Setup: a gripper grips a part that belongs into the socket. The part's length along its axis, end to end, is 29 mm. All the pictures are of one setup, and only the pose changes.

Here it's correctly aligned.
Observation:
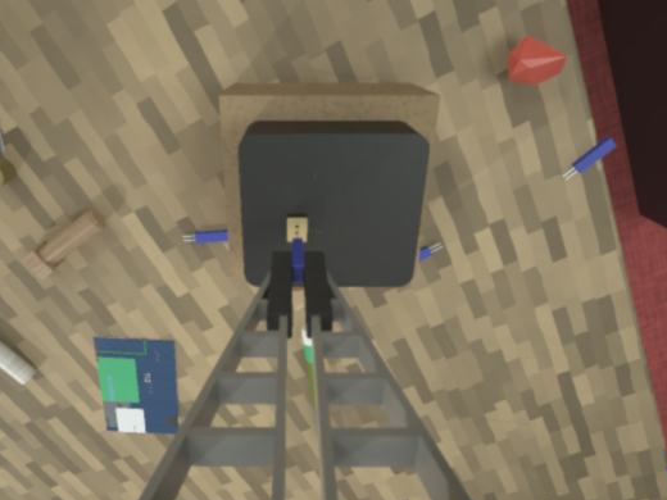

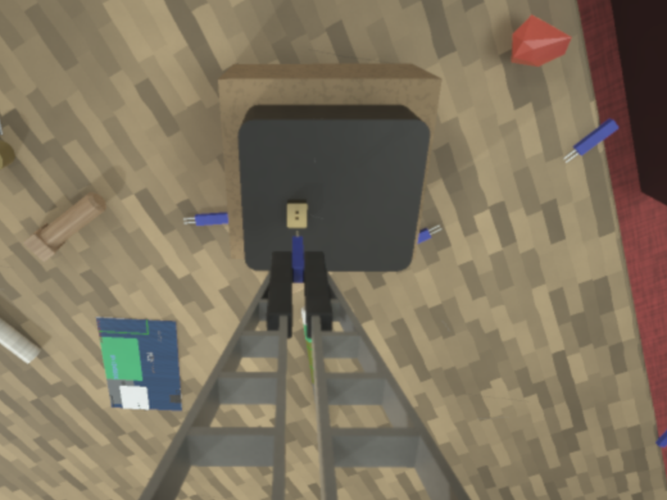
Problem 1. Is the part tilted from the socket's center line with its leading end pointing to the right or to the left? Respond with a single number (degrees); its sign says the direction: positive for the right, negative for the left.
0

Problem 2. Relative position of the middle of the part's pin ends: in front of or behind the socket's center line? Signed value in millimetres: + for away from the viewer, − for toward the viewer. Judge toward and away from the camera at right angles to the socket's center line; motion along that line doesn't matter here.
3

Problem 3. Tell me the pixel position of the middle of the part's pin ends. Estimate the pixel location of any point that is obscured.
[297, 234]

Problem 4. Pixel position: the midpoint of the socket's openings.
[297, 215]

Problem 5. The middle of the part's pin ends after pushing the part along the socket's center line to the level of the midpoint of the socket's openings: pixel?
[297, 222]

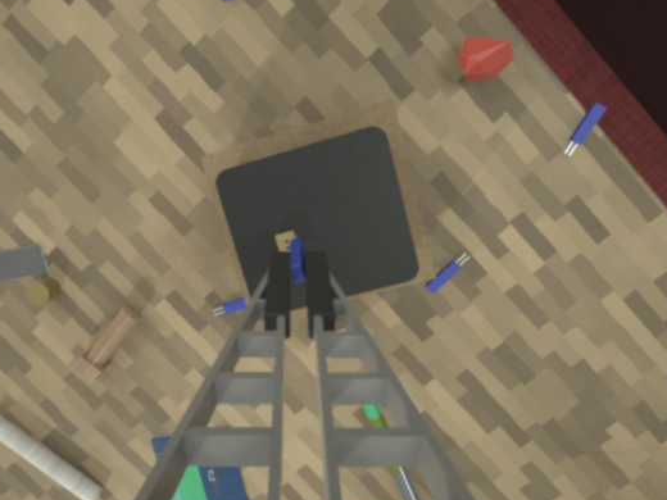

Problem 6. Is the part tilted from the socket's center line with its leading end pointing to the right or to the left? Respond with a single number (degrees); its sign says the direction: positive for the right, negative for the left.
-4

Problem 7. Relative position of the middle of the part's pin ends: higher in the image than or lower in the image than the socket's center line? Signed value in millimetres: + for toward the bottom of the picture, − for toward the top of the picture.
-5

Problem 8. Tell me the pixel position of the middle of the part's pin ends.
[297, 237]

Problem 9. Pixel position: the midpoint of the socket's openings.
[287, 245]

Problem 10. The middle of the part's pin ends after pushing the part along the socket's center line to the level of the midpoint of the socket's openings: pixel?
[299, 232]

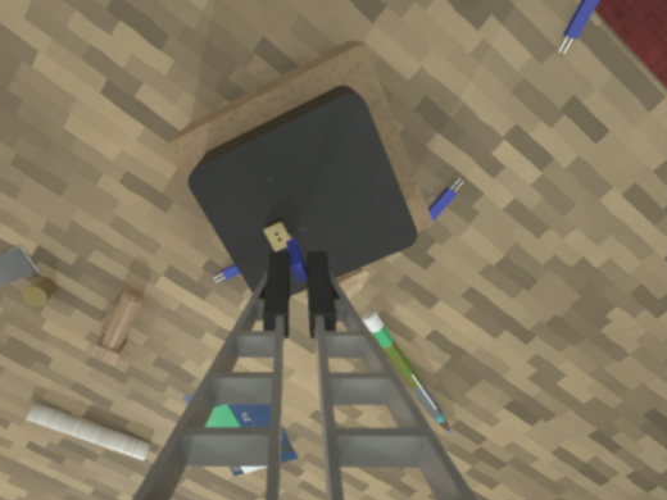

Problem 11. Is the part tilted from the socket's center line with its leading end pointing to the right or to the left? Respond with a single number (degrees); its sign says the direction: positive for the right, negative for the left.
-5

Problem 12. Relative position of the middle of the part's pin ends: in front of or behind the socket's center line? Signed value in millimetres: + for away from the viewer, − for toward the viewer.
0

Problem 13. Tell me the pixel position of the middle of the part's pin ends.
[291, 238]

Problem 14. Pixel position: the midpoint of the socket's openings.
[278, 236]

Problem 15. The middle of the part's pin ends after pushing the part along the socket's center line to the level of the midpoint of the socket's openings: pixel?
[291, 236]

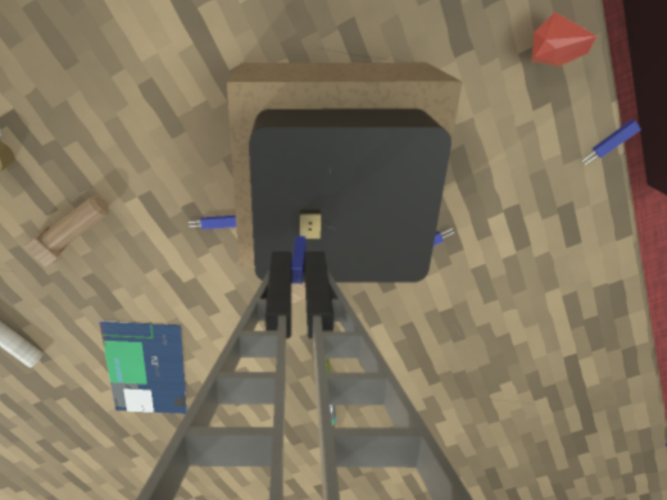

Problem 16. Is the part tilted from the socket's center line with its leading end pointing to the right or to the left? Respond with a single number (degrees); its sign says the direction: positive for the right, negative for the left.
5

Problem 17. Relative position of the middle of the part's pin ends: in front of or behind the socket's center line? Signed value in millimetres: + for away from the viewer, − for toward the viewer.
2

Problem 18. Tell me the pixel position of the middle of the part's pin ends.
[302, 233]

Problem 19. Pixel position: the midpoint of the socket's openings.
[310, 226]

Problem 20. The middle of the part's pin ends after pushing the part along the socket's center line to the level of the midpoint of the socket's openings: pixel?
[302, 231]

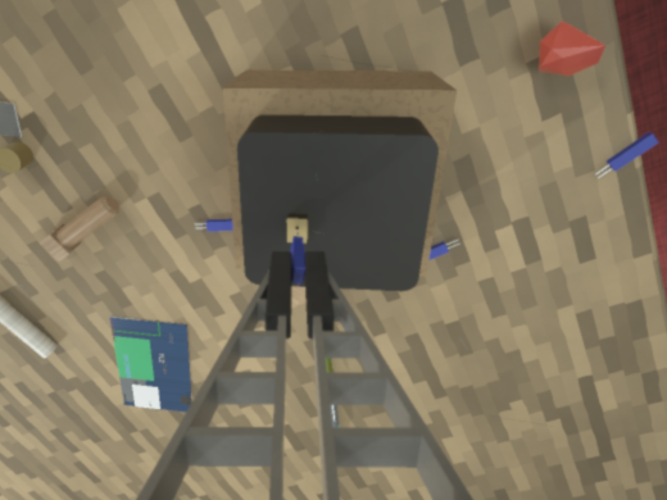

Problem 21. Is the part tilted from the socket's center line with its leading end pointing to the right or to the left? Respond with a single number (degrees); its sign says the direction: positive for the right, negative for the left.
-6

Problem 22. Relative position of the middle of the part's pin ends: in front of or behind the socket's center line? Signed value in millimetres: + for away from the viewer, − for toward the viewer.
0

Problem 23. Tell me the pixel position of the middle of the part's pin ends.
[296, 234]

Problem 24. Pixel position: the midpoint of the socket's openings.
[297, 230]

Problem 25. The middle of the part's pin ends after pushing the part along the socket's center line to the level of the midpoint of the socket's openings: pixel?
[296, 231]

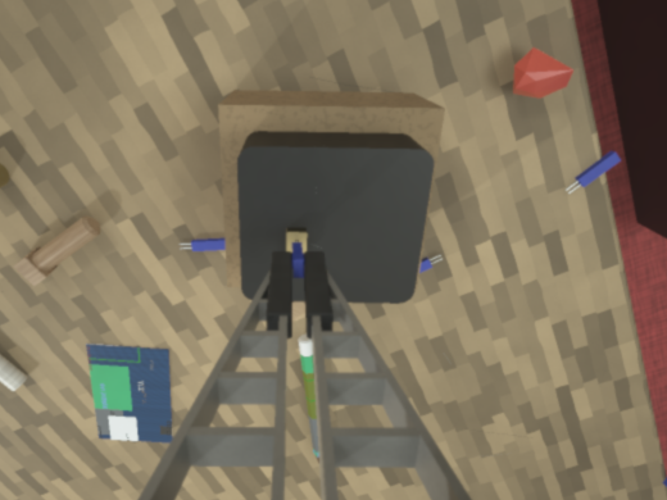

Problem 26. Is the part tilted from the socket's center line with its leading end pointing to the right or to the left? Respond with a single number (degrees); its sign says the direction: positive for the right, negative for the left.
-1

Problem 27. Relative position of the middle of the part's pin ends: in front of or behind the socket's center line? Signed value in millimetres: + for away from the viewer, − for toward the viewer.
0

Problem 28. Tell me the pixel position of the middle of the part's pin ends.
[296, 244]

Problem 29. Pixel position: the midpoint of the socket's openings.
[296, 244]

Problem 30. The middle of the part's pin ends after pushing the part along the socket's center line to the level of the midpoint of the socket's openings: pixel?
[296, 244]
